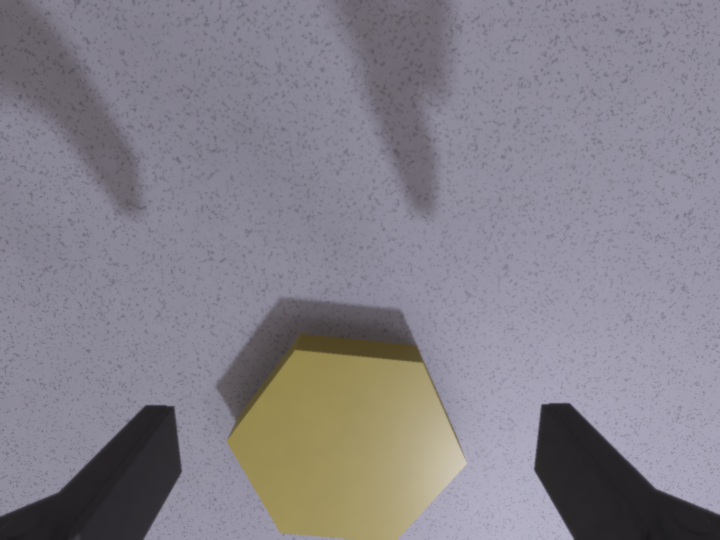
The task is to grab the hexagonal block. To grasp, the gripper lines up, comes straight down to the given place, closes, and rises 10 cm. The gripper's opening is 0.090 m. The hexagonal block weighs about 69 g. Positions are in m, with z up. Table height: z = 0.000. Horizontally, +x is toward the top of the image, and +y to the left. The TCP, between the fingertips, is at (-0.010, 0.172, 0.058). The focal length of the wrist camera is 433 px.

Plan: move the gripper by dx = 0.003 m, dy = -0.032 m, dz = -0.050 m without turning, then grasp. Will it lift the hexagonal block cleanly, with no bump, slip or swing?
No.

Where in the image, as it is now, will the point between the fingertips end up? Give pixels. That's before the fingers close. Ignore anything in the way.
(447, 344)

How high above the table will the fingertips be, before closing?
0.008 m

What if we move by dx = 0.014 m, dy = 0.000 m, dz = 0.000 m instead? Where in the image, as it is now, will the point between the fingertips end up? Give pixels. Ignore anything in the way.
(358, 388)

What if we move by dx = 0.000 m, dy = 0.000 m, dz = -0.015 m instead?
(358, 405)
